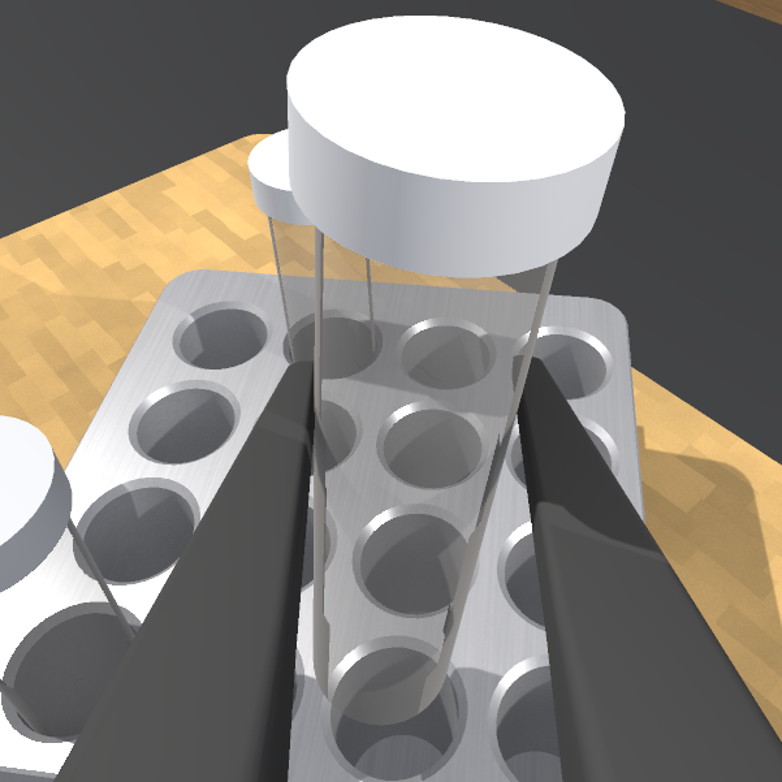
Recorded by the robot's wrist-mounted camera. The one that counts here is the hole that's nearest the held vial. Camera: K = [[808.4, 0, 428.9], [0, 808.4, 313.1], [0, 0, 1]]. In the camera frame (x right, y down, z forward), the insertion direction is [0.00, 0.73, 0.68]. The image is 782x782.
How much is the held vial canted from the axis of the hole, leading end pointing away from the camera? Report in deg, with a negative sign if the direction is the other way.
1
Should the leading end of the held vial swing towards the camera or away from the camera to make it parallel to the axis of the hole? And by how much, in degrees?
Towards, 1 deg
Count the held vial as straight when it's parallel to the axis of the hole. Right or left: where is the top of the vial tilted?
right
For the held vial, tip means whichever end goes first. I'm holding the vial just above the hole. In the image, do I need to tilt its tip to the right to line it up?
Yes
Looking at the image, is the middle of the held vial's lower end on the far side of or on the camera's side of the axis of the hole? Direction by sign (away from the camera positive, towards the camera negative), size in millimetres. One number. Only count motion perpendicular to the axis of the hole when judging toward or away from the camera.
1.3
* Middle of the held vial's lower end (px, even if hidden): (380, 656)
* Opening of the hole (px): (394, 706)
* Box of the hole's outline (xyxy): [329, 643, 458, 777]
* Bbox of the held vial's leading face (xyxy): [320, 599, 441, 719]
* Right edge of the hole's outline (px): (457, 697)
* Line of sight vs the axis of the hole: 21 deg
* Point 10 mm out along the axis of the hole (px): (392, 686)
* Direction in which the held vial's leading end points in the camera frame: [-0.10, 0.73, 0.68]
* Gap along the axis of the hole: 21.7 mm
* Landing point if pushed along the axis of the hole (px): (385, 701)
